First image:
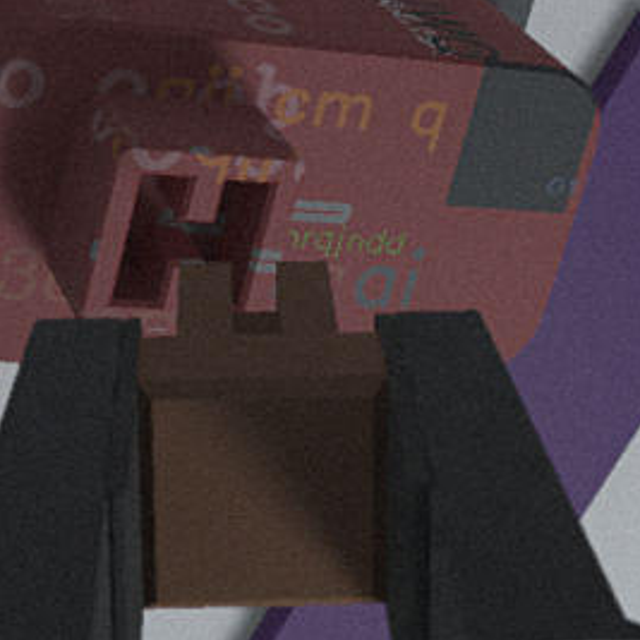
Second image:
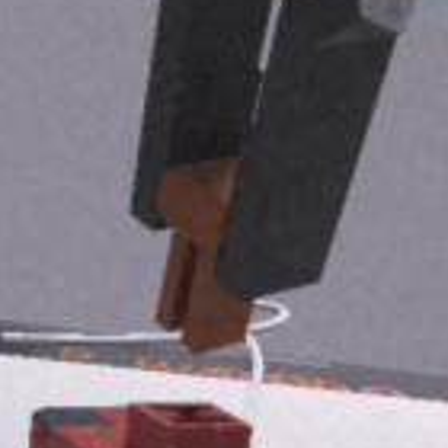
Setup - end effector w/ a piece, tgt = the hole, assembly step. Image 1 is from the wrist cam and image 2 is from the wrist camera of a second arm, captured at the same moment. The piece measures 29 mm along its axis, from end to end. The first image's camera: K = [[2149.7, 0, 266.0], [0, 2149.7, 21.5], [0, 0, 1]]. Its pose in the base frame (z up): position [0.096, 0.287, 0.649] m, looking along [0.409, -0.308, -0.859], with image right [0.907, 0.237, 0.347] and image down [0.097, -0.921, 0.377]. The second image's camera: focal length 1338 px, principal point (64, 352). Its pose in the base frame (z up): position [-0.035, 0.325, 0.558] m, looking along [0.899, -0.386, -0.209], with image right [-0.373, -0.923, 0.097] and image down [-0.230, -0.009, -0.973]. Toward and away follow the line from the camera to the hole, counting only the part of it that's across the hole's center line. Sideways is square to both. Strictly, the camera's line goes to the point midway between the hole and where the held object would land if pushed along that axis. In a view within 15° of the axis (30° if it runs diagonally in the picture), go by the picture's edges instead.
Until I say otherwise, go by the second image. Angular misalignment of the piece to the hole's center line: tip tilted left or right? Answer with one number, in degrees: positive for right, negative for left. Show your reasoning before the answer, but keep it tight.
Tip at (199, 331)
20 mm back along its center line: (222, 230)
If it were straight, that would be at (213, 216)
The difference has a component of 10.0 px right
At about 6.0 px/mm, that's 10.0 / 6.0 = 1.7 mm
Its rear end leans asin(1.7 / 20) = 5° that way, so its tip points left
Answer: -5
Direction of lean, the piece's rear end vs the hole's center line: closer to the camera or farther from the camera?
closer
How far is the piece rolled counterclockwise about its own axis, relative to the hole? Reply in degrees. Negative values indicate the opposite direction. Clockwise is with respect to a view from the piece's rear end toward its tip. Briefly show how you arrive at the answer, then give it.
Across its tip, its midline runs from (173, 338) to (224, 324)
Matched to the hole, that would run from (170, 334) to (228, 328)
So it's rolled about 13° counterclockwise
Answer: 13
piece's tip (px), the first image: (253, 331)
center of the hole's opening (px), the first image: (193, 243)
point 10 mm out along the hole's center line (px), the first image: (233, 302)
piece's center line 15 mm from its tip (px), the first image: (258, 409)
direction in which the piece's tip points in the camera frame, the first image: [-0.03, -0.22, 0.97]
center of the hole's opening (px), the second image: (189, 413)
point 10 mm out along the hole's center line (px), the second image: (196, 357)
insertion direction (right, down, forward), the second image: [-0.10, 0.97, 0.21]
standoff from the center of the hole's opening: 14.7 mm
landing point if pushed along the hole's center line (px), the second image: (189, 413)
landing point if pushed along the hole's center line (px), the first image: (193, 243)
